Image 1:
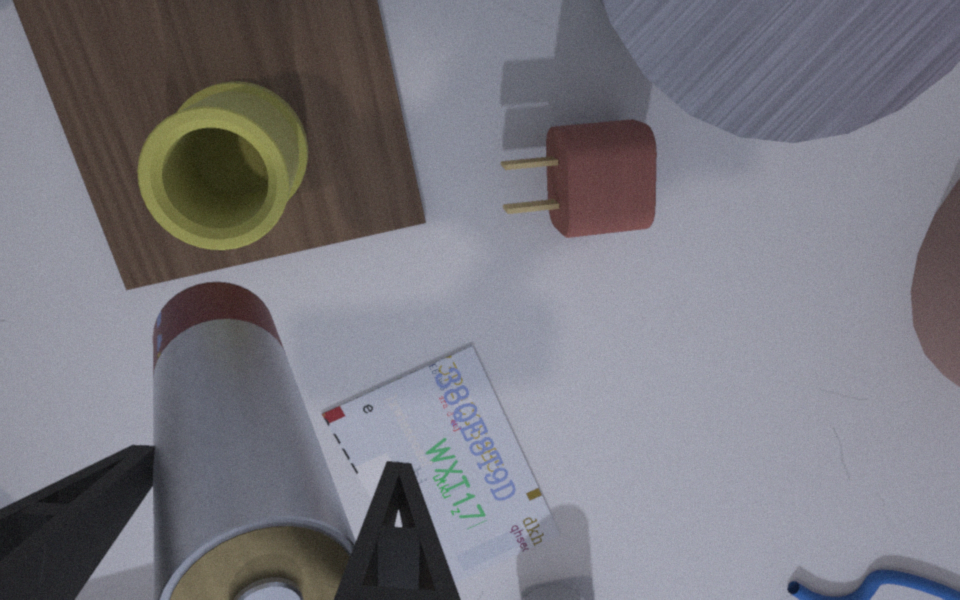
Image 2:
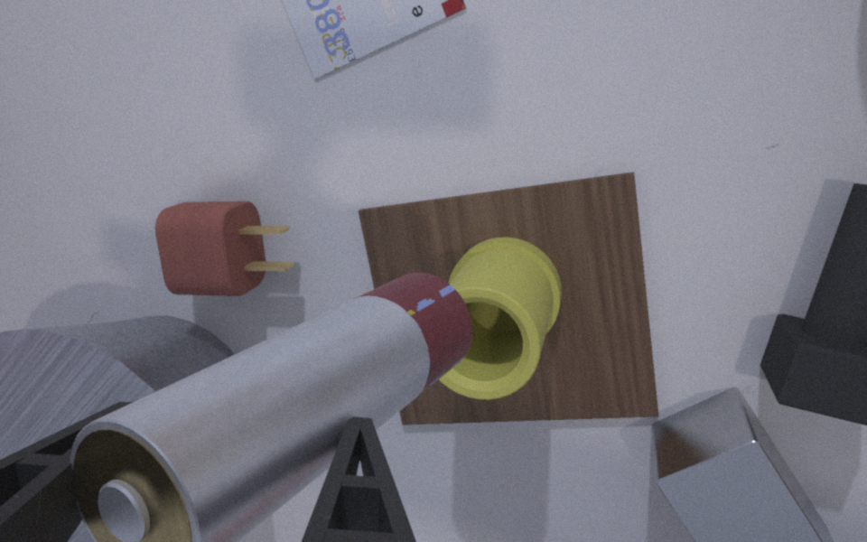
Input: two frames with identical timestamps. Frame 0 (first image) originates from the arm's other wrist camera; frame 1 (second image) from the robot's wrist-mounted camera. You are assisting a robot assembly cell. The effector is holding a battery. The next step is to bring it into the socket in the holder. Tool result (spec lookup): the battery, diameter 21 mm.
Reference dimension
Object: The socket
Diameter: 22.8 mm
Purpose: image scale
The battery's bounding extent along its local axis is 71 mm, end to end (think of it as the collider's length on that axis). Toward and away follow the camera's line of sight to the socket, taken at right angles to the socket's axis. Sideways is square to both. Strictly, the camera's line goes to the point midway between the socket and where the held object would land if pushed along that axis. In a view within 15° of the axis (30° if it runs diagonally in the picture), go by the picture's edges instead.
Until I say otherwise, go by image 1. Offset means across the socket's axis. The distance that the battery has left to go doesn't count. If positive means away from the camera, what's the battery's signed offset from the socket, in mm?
+15.1 mm
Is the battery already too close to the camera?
No
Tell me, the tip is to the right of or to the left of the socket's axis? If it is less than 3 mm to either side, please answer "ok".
right
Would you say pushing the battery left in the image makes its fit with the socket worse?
No
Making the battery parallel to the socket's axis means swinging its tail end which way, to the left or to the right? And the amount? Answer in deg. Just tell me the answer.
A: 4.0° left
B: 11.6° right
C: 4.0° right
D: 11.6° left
D
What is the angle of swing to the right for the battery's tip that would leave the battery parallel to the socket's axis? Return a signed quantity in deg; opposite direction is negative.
11.6
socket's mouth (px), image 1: [214, 181]
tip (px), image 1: [215, 334]
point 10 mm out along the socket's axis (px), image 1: [206, 190]
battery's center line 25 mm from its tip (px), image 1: [227, 398]
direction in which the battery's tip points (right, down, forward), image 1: [-0.38, -0.35, 0.85]
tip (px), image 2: [425, 322]
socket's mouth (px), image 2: [478, 345]
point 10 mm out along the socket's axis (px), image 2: [471, 360]
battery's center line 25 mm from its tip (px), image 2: [355, 366]
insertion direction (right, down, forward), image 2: [0.25, -0.28, 0.92]
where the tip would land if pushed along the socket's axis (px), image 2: [466, 268]
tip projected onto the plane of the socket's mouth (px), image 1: [243, 269]
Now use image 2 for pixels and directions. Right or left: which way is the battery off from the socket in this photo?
It's off to the left.
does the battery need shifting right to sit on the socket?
yes
